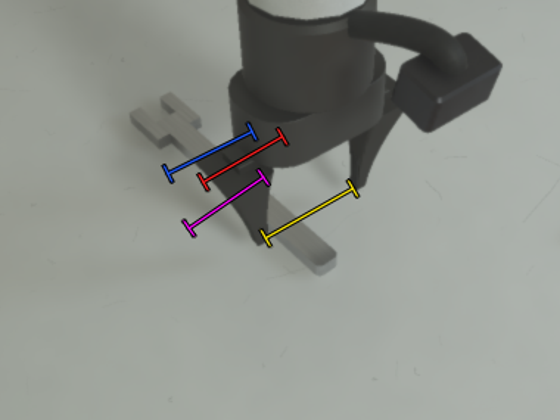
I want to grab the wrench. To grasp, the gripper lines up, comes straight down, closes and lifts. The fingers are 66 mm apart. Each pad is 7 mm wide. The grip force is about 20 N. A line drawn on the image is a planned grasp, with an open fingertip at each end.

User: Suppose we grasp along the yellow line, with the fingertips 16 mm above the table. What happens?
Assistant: The fingers miss it, and close on air.
